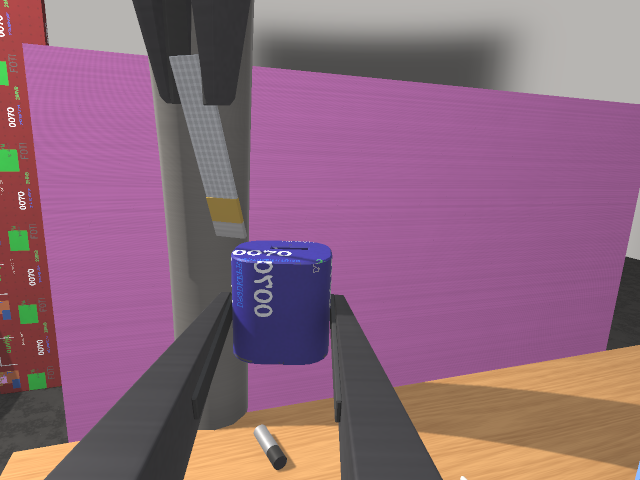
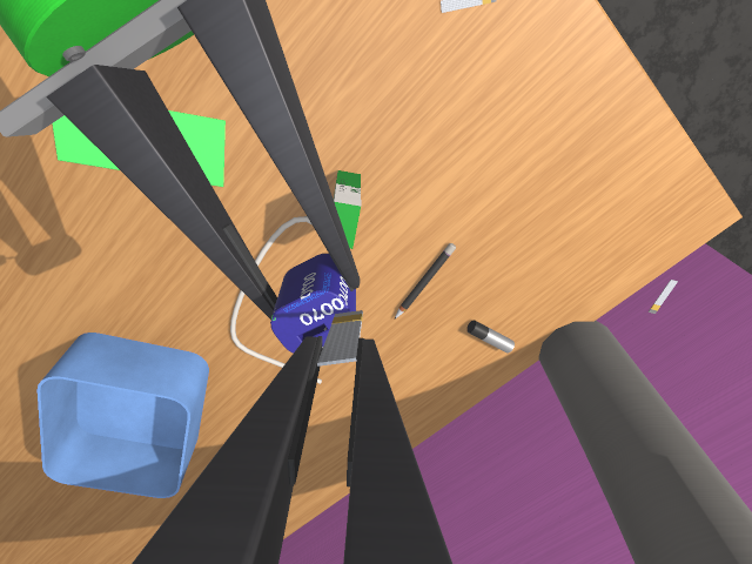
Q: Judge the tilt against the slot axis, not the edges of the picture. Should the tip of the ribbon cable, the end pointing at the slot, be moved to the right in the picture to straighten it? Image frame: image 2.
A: No

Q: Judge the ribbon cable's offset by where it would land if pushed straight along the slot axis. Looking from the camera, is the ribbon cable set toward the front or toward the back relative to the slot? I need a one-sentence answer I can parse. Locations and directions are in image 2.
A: It is set toward the front.

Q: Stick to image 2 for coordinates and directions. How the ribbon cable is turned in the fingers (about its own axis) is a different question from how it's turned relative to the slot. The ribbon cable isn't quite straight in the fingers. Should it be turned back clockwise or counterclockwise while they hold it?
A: It should be turned back clockwise, 10 degrees.

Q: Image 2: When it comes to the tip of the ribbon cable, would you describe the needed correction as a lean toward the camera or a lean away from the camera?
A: Toward

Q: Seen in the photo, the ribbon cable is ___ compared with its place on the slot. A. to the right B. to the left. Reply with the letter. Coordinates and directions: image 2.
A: A

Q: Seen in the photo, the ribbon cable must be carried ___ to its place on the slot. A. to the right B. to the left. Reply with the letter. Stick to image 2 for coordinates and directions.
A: B

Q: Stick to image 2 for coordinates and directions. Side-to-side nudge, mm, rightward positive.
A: -9.6 mm

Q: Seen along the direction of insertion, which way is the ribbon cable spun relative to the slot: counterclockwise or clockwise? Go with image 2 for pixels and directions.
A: It's spun clockwise.
